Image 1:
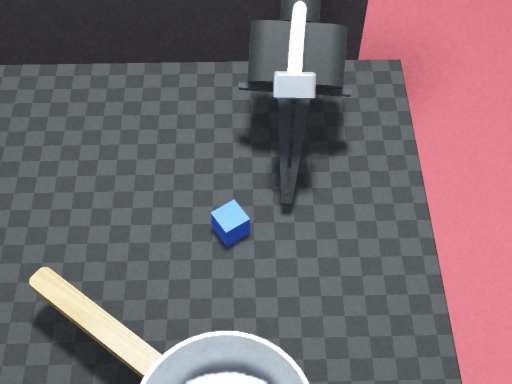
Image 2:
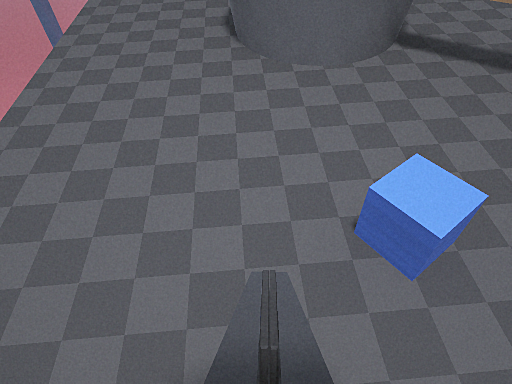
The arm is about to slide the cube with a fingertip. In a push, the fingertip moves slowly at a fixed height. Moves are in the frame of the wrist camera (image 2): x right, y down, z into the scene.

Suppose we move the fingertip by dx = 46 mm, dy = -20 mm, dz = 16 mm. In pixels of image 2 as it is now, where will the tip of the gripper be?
[387, 220]

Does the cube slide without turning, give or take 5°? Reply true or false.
false

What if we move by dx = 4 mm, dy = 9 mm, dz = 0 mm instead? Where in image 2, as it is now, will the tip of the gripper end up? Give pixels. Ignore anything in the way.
[280, 313]

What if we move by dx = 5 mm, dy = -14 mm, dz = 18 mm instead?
[279, 235]

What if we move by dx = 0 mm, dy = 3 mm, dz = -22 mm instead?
[272, 320]

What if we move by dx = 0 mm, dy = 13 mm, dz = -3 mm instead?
[269, 327]
